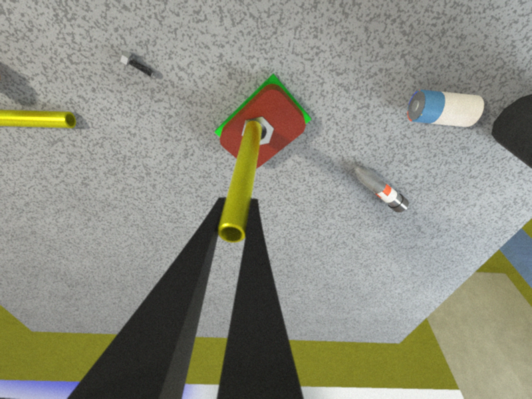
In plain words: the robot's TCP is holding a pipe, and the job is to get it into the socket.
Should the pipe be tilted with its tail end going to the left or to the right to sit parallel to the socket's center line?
Right

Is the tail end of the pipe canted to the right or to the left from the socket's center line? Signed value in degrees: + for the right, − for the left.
-3

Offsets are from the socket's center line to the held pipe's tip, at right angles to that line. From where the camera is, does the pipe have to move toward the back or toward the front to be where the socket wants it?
back

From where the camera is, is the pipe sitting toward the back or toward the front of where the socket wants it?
front

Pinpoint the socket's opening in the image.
(257, 132)

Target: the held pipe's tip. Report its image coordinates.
(253, 128)

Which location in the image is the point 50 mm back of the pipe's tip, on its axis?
(247, 160)

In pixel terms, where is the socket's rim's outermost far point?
(256, 140)

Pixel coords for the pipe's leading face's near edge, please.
(254, 120)

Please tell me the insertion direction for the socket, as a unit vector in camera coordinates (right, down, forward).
[0.00, -0.66, 0.75]

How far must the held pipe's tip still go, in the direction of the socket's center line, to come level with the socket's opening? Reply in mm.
2 mm

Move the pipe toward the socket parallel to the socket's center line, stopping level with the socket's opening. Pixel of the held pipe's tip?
(253, 127)

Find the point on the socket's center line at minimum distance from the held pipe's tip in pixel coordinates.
(257, 133)
